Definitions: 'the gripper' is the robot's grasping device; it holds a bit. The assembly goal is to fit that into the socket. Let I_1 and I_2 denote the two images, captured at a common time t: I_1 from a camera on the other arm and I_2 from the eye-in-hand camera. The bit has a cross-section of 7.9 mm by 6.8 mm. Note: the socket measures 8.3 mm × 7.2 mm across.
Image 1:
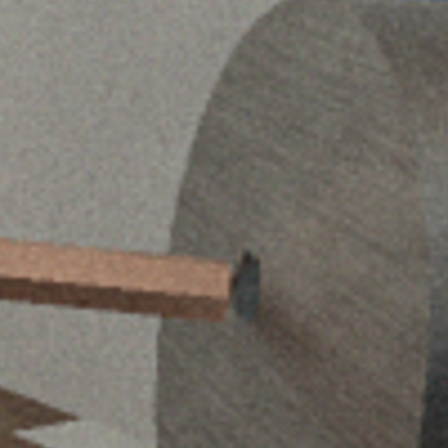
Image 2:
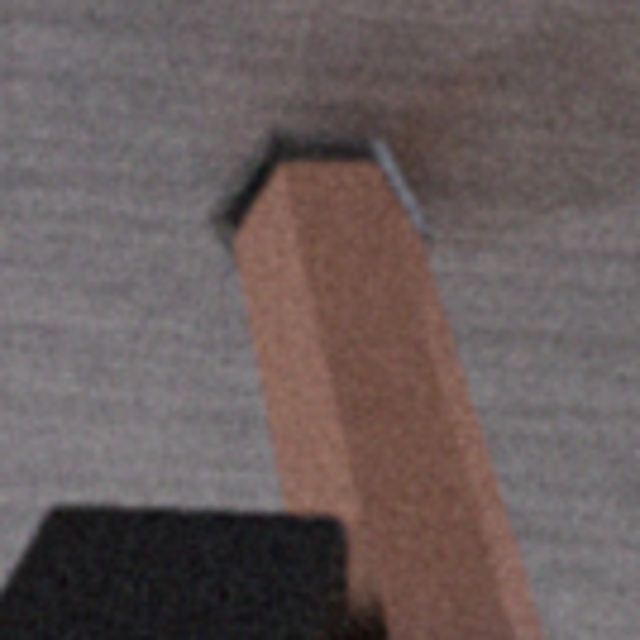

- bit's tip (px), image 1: (228, 291)
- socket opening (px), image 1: (246, 289)
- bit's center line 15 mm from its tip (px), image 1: (98, 278)
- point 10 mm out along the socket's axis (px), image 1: (163, 285)
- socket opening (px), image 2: (320, 226)
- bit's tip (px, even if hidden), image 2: (326, 234)
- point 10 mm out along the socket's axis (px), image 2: (293, 316)
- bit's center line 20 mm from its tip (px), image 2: (377, 434)
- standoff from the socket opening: 2.0 mm
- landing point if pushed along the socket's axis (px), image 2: (331, 216)
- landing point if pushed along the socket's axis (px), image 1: (244, 292)
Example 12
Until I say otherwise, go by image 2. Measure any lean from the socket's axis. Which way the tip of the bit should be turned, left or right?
It should be turned to the right.
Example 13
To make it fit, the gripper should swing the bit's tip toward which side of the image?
Right
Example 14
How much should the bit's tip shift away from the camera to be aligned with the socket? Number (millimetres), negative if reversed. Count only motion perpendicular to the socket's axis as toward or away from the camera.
0.6
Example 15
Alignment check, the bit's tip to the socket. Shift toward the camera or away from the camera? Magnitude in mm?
0.6 mm away
